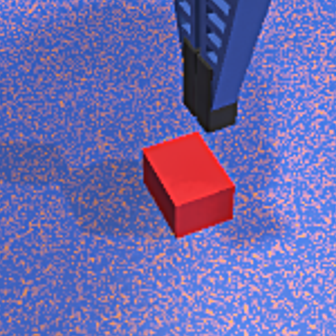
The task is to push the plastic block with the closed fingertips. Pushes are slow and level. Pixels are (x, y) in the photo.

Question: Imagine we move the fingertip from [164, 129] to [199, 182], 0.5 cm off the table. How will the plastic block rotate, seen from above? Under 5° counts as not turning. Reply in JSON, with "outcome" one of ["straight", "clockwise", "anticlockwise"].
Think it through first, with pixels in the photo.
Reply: In the photo, it goes mostly down.
The center of mass is at [187, 184]. Projected to the push's height, it's at [187, 190].
The push's line passes right of the center of mass.
Pushing down, right of the center of mass, turns it clockwise.
Answer: {"outcome": "clockwise"}
